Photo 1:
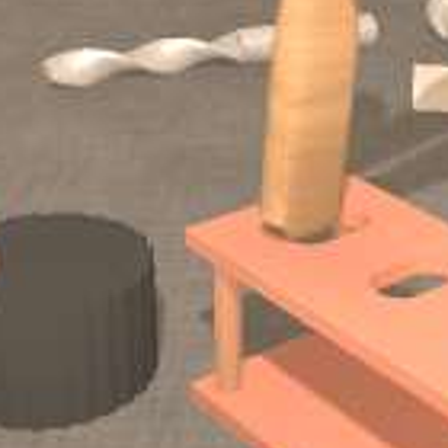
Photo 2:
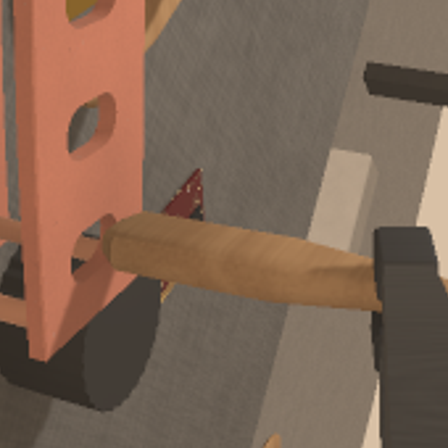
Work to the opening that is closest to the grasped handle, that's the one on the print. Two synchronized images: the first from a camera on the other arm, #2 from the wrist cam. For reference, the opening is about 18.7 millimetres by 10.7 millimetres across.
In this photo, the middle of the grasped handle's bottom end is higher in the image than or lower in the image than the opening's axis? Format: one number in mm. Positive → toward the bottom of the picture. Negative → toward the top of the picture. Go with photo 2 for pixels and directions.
-3.0
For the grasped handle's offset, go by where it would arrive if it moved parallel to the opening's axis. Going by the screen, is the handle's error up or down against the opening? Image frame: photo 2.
The error is up on the screen.
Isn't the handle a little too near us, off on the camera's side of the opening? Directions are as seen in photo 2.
No
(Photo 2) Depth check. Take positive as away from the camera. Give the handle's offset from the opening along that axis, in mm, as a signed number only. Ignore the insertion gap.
+5.6
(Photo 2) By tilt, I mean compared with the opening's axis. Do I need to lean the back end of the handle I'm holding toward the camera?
No.
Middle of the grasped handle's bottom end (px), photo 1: (299, 229)
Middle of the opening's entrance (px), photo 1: (325, 225)
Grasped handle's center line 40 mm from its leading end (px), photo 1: (317, 25)
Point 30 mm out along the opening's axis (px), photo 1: (329, 76)
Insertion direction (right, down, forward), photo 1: [-0.06, 0.91, 0.42]
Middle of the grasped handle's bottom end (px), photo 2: (114, 236)
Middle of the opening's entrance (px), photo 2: (94, 247)
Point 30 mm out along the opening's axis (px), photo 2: (237, 280)
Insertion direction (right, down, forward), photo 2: [-0.95, -0.16, 0.27]
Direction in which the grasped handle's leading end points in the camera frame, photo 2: [-0.94, -0.13, 0.32]
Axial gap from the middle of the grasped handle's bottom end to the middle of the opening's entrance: 1.0 mm
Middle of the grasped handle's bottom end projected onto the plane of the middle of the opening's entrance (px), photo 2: (110, 235)
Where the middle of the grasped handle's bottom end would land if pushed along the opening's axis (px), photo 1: (299, 234)
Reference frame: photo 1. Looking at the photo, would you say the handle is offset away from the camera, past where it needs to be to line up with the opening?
No
